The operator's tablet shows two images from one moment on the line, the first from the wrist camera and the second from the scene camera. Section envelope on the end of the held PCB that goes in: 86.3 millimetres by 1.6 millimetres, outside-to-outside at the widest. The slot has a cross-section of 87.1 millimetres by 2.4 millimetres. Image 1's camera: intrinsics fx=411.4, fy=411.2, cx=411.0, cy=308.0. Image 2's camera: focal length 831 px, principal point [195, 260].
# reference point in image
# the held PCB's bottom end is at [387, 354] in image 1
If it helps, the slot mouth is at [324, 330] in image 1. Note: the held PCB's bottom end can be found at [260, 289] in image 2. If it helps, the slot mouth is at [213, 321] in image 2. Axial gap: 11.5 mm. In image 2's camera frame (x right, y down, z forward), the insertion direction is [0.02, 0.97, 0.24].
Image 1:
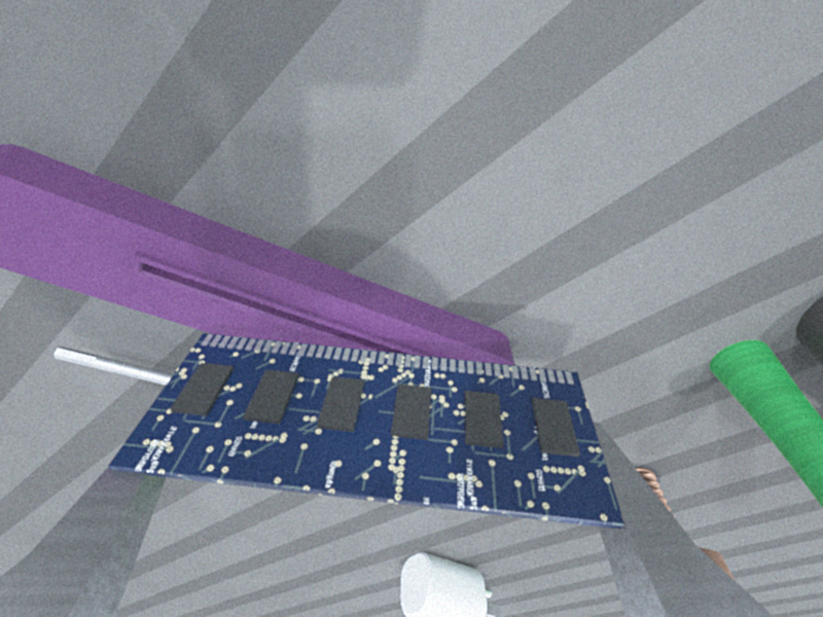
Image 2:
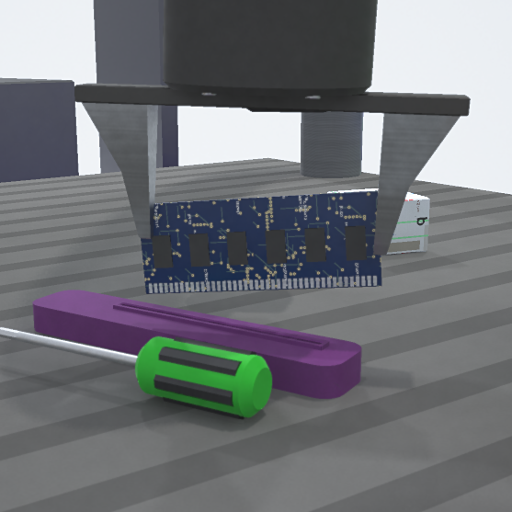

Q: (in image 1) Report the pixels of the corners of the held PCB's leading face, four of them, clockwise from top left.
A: [212, 333], [568, 370], [566, 375], [213, 338]

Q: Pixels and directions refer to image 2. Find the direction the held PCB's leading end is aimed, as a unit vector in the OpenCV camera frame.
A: [0.09, 0.98, 0.19]

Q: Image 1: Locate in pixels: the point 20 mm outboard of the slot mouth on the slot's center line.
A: [309, 392]

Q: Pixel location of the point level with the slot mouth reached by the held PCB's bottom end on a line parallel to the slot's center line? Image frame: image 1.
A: [390, 320]

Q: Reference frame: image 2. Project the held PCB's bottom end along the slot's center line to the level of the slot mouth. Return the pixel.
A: [260, 320]

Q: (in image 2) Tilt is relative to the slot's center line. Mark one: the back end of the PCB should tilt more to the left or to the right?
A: right

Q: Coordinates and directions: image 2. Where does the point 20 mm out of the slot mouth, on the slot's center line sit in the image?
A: [212, 268]

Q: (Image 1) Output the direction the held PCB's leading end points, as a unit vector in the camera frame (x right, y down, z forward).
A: [0.08, -0.62, 0.78]

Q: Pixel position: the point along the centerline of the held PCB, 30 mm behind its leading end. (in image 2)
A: [254, 208]

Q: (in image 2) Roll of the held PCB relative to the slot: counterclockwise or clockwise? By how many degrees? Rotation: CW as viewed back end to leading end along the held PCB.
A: counterclockwise, 23°

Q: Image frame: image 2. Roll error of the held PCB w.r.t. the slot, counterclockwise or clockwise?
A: counterclockwise

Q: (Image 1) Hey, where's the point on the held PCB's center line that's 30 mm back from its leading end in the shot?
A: [365, 476]

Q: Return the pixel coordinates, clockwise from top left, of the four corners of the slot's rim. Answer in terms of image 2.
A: [122, 304], [126, 303], [318, 340], [315, 342]

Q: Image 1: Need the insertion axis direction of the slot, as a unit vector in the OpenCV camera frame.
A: [0.01, -0.65, 0.76]

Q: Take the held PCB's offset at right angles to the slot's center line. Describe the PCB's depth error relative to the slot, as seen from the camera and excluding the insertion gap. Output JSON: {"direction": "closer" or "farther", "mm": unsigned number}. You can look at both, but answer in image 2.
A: {"direction": "farther", "mm": 1.6}

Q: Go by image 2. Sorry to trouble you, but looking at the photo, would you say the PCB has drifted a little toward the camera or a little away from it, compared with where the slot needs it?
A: away

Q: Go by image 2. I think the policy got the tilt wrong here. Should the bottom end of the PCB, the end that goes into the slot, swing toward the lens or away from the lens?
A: away

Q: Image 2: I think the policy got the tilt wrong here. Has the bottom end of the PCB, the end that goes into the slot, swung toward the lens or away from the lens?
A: toward

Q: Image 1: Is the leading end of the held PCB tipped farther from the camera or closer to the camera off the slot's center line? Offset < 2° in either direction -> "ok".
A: ok
